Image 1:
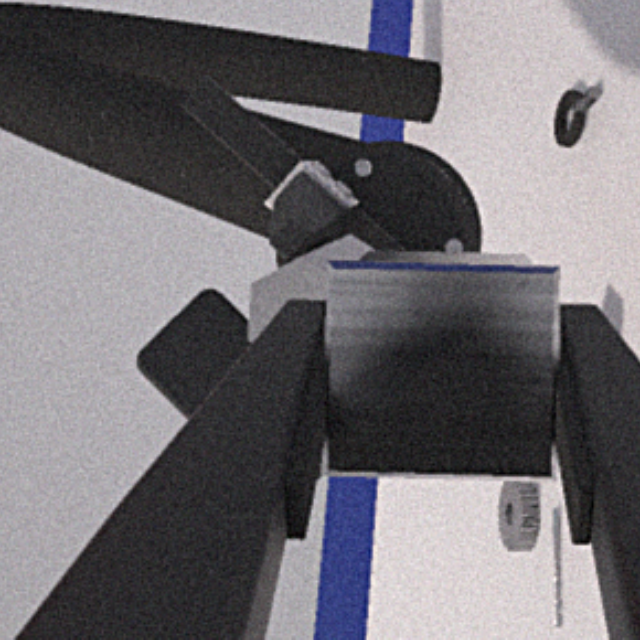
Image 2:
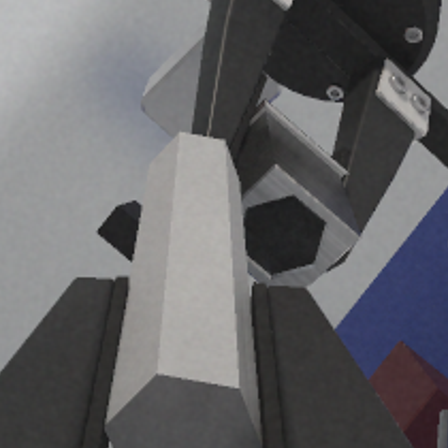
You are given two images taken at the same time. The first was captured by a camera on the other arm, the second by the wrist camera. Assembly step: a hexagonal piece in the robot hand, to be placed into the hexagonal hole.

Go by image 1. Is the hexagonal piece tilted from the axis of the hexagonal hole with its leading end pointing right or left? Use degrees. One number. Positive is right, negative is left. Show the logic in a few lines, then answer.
Leading end at x=297, y=313
30 mm back along its center line: x=325, y=290
If it were straight, that would be at x=328, y=286
The difference has a component of 2.9 px left
At about 5.57 px/mm, that's 2.9 / 5.57 = 0.5 mm
Its rear end leans asin(0.5 / 30) = 1° that way, so its leading end points right
Answer: 1
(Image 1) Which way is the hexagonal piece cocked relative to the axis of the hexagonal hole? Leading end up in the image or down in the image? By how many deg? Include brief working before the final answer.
Leading end at x=297, y=313
30 mm back along its center line: x=325, y=290
If it were straight, that would be at x=328, y=286
The difference has a component of 4.1 px down in the image
At about 5.65 px/mm, that's 4.1 / 5.65 = 0.7 mm
Its rear end leans asin(0.7 / 30) = 1° that way, so its leading end points up in the image
Answer: 1° up
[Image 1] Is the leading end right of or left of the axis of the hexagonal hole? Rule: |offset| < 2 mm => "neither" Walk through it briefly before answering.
Leading end at x=297, y=313, hexagonal hole at x=445, y=322
Gap along the axis ≈ 2.6 mm
Pushed straight in, it lands at x=294, y=316
Its miss has a component of 150.9 px left
Scale that way ≈ 7.03 px/mm
Offset = 150.9 / 7.03 = 21.5 mm
Answer: left
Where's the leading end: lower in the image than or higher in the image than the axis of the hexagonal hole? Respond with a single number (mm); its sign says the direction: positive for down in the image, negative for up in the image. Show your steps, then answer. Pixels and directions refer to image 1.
Leading end at x=297, y=313, hexagonal hole at x=445, y=322
Gap along the axis ≈ 2.6 mm
Pushed straight in, it lands at x=294, y=316
Its miss has a component of 5.4 px up in the image
Scale that way ≈ 7.14 px/mm
Offset = 5.4 / 7.14 = 0.8 mm
Answer: -0.8
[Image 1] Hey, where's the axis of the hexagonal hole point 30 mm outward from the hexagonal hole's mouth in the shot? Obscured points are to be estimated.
x=447, y=293
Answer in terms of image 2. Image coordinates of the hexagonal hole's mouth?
x=281, y=237
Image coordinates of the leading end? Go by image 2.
x=194, y=172
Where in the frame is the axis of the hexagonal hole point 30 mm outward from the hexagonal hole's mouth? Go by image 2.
x=297, y=332
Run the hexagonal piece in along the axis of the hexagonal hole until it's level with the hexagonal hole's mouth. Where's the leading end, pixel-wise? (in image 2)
x=194, y=166
